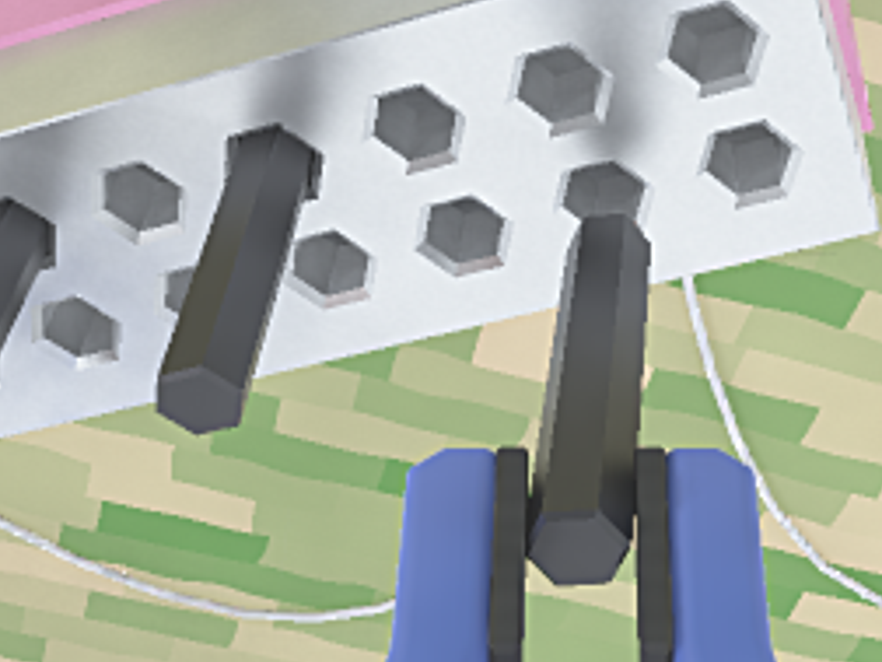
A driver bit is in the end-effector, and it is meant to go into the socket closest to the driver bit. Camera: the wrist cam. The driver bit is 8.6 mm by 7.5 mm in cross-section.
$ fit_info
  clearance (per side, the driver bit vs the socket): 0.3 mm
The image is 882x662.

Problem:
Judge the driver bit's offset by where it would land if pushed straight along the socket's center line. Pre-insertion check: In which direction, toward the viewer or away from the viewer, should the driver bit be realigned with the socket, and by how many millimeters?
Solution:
Away from the viewer, 1 mm
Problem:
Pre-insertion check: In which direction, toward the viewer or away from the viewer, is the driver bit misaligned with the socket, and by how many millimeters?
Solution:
Toward the viewer, 1 mm
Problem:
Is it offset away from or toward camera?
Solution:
Toward
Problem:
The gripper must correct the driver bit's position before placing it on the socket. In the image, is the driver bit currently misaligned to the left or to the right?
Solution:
To the right
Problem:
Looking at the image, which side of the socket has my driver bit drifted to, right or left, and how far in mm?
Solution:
Right, 1 mm
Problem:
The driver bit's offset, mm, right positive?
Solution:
1 mm
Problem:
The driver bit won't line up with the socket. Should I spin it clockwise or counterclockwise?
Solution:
Spin it 10° counterclockwise.
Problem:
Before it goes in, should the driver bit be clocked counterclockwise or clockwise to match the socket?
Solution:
counterclockwise
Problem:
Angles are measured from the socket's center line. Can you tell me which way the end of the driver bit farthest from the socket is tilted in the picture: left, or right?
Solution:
Left
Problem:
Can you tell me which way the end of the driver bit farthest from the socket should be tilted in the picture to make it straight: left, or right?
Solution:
Right
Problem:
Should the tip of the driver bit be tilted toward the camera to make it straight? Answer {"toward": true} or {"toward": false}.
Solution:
{"toward": true}
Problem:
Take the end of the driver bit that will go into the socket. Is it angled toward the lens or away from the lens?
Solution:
Away from the lens
